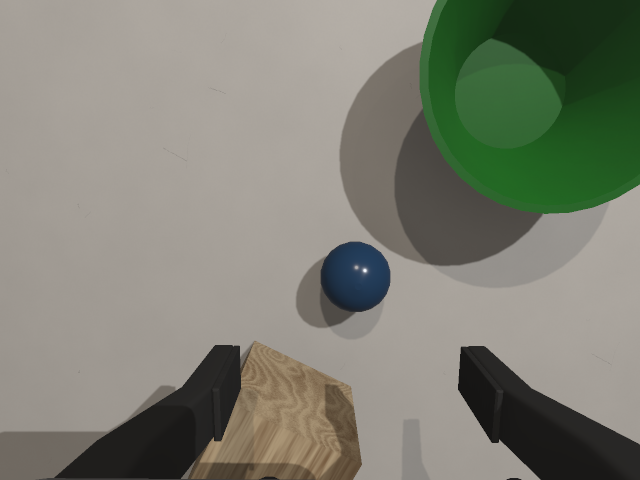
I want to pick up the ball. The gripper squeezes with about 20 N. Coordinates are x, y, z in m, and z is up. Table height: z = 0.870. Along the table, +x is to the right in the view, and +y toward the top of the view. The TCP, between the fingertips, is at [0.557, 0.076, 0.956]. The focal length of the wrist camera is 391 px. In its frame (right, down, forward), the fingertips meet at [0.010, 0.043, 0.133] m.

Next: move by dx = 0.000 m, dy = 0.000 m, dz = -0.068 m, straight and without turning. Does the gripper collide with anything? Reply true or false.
false

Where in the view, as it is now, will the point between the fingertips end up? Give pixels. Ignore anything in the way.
[340, 302]

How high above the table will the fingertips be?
0.018 m

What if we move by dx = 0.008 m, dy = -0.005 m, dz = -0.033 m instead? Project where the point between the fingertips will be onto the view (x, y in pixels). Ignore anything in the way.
[362, 341]

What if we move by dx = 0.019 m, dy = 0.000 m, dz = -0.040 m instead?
[386, 322]
